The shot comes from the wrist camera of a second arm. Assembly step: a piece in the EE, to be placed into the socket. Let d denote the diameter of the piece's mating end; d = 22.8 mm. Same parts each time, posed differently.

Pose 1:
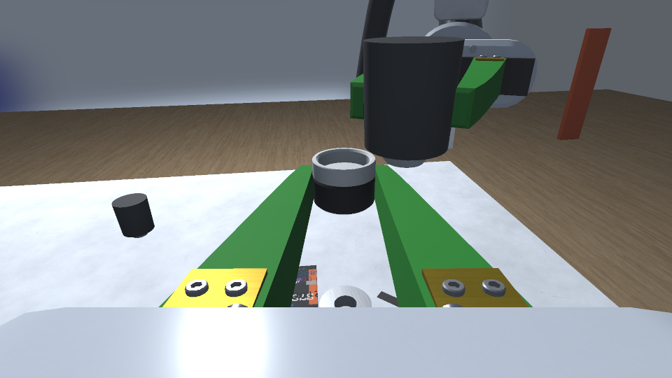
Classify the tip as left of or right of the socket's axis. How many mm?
28.4 mm right

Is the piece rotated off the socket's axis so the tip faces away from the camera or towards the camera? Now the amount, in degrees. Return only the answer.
2° away
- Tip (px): (404, 160)
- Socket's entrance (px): (343, 157)

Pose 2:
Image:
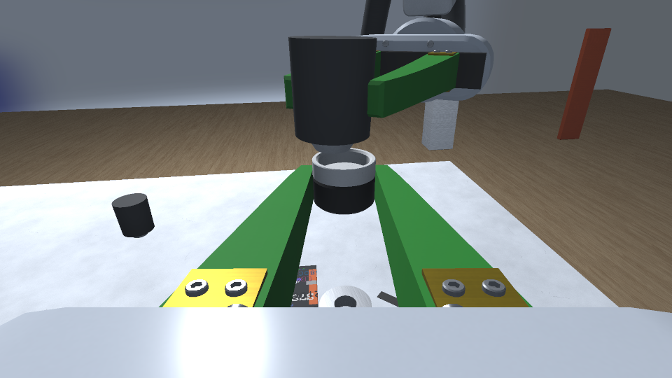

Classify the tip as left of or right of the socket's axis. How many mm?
5.6 mm left

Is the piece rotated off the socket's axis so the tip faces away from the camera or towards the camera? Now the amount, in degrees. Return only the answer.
1° away
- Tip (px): (332, 147)
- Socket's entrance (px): (343, 157)

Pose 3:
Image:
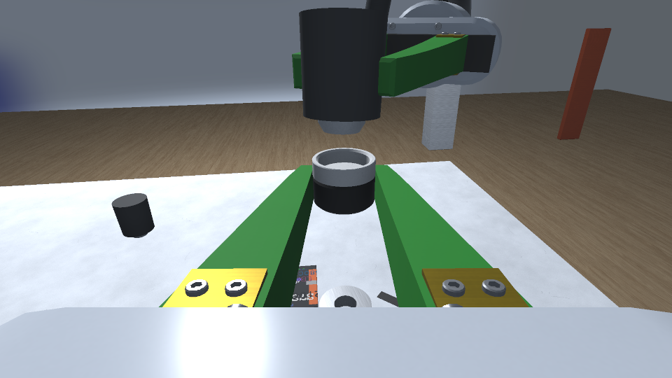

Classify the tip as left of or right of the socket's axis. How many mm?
1.1 mm left

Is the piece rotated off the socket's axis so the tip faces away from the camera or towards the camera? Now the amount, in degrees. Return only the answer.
5° towards
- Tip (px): (341, 131)
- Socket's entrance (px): (343, 157)

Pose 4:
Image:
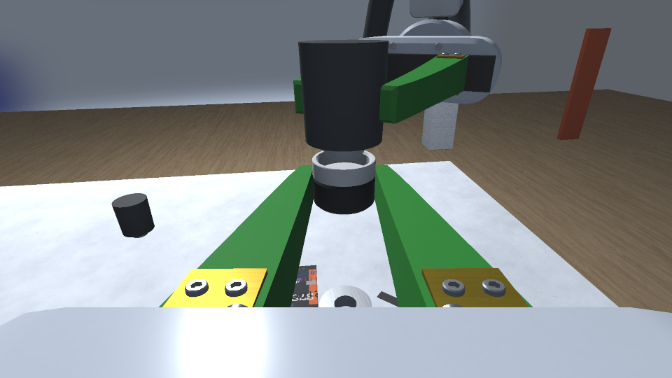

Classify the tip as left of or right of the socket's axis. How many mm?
0.0 mm

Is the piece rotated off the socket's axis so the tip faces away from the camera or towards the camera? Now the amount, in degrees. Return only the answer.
0°
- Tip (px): (343, 153)
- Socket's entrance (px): (343, 157)

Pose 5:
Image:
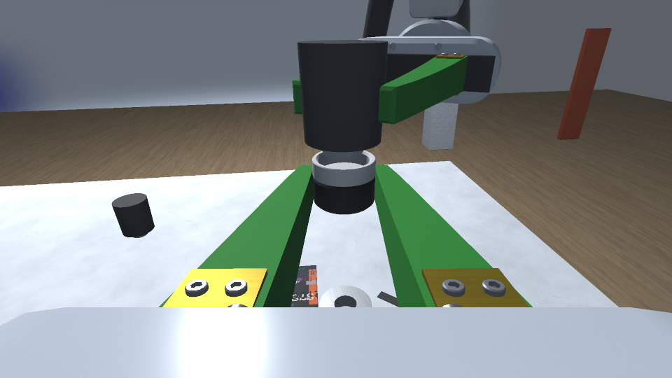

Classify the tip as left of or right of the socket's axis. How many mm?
0.5 mm left

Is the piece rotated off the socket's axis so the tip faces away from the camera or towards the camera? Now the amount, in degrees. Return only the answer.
0°
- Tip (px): (342, 154)
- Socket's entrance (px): (343, 157)

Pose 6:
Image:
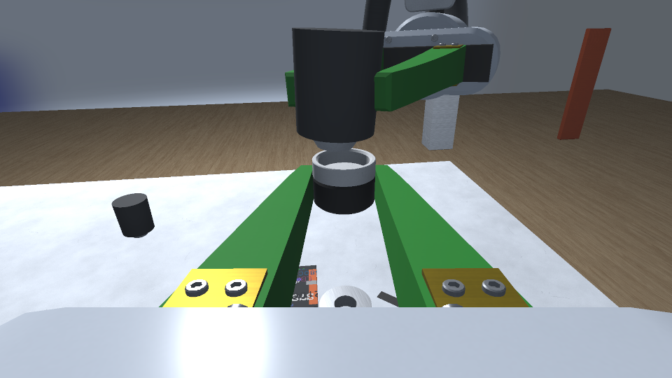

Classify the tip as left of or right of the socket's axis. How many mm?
4.3 mm left

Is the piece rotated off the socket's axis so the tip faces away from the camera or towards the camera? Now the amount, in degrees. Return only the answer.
1° away
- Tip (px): (335, 145)
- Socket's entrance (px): (343, 157)

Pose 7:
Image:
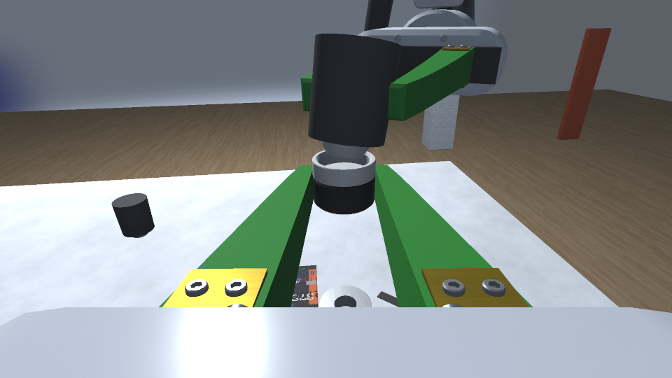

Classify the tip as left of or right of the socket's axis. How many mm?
0.2 mm right

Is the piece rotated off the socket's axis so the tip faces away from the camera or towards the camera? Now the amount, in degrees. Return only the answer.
9° towards
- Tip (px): (344, 154)
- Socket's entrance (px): (343, 157)

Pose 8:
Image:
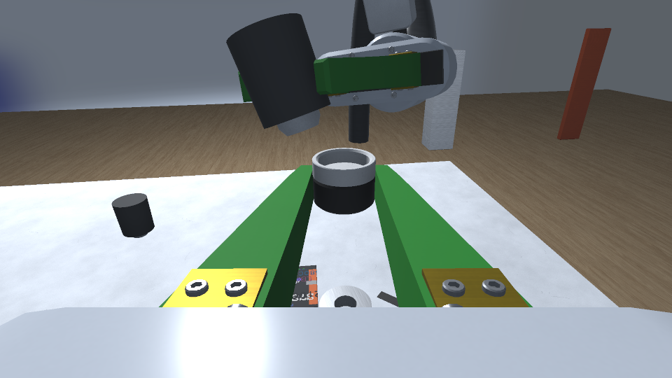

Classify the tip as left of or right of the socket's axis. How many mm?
20.3 mm left

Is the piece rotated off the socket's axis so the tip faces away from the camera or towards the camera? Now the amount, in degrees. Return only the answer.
11° towards
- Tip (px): (302, 130)
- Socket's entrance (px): (343, 157)
